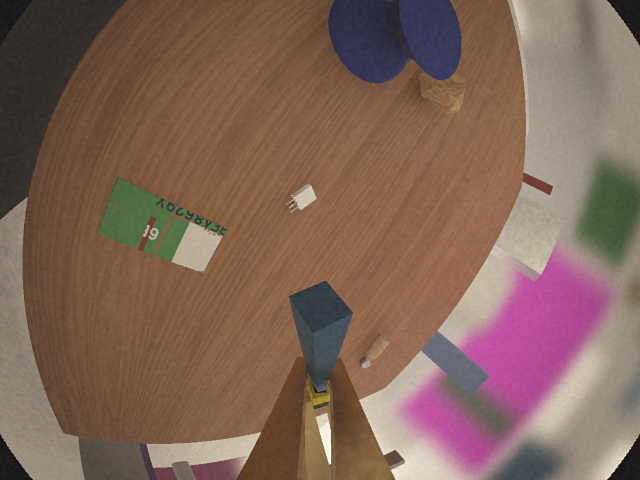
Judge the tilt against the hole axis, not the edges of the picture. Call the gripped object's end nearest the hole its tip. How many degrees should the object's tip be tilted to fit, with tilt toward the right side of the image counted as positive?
-1.9°
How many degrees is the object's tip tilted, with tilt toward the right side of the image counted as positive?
1.9°
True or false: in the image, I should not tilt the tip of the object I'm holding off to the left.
False
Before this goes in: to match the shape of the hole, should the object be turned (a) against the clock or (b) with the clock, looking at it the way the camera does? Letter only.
b
